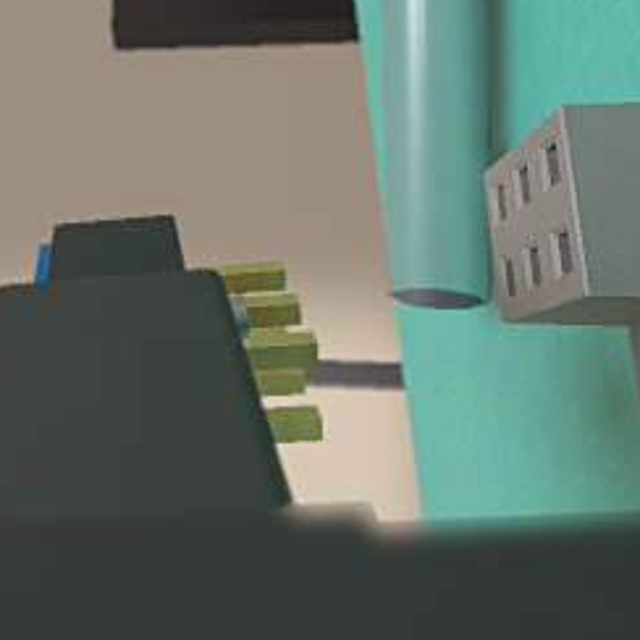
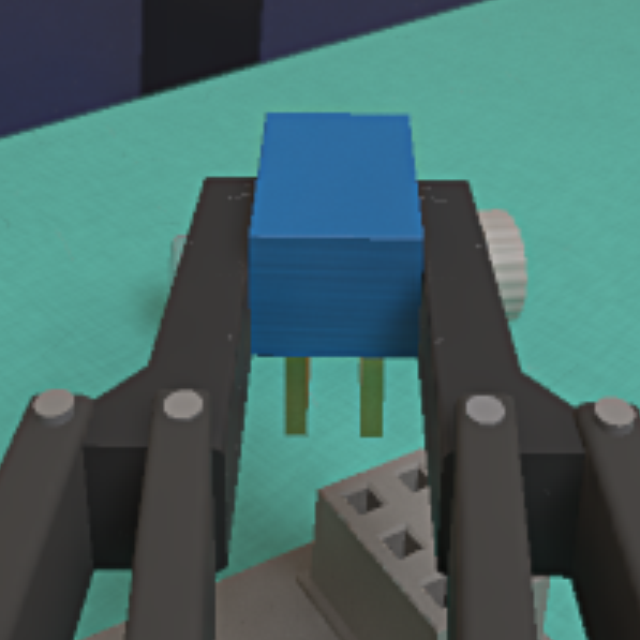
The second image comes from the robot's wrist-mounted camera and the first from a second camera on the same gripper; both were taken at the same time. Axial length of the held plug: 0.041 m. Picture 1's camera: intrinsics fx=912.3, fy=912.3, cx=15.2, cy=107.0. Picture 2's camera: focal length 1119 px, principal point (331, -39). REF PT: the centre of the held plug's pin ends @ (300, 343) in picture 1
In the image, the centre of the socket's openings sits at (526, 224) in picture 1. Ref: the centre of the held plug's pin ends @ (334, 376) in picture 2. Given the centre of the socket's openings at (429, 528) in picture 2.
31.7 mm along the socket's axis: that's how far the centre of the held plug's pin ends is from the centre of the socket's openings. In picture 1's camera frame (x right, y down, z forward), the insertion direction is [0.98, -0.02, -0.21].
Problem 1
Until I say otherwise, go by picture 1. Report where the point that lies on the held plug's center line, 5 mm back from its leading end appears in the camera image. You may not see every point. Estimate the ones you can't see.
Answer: (267, 346)
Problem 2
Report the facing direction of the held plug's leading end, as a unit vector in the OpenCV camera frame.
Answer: [0.99, -0.10, -0.12]
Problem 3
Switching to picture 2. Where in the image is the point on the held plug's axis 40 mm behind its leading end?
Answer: (336, 173)
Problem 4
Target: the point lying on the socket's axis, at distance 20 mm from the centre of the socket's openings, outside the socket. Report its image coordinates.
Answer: (439, 433)
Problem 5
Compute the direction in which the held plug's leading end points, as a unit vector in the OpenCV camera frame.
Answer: [-0.01, 0.94, 0.35]
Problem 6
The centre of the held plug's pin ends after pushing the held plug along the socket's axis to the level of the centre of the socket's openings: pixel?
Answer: (322, 531)
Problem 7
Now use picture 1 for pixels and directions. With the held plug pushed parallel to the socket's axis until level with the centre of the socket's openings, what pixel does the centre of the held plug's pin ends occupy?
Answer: (522, 351)
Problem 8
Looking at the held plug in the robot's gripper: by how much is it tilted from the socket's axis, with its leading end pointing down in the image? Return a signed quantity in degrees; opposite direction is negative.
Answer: -6
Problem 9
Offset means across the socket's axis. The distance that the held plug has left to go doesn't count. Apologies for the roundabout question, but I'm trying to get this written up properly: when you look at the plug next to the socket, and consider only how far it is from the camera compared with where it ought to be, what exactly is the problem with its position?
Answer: It's too far from the camera
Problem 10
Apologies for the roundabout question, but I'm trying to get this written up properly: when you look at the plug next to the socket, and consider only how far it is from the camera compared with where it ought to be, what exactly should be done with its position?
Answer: Move it closer to the camera
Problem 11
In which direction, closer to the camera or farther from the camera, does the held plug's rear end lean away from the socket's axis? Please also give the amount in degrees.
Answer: closer, 4°
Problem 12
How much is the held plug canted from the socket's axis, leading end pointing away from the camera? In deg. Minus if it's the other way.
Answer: +4
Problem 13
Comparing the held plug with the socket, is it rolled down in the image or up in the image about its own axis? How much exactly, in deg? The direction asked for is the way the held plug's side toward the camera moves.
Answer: down, 33°
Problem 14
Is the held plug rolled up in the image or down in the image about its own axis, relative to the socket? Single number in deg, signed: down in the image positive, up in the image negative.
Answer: +33
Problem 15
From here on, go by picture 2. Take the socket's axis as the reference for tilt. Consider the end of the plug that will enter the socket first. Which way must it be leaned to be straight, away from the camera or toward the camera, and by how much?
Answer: Toward the camera, 6°
